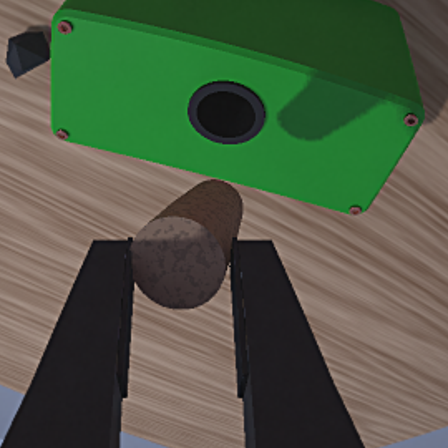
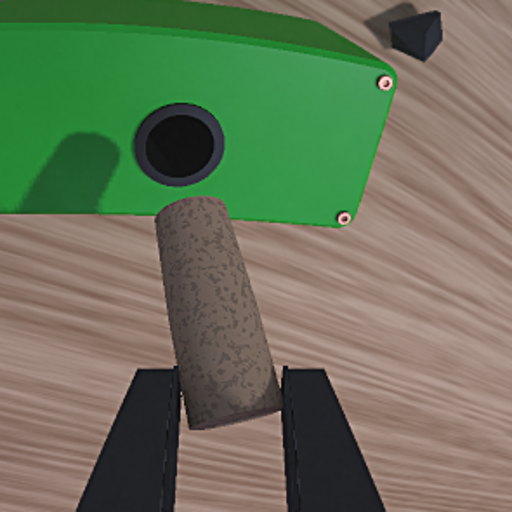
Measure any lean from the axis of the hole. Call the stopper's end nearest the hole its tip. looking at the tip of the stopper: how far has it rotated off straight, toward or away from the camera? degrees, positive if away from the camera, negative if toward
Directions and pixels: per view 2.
-33°

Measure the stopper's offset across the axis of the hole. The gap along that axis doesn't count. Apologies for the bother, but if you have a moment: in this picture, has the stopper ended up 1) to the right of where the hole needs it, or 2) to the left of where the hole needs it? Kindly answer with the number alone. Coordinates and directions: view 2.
2

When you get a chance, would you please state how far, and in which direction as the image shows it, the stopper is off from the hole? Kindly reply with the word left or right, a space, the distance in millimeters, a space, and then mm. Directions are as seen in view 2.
left 1.9 mm
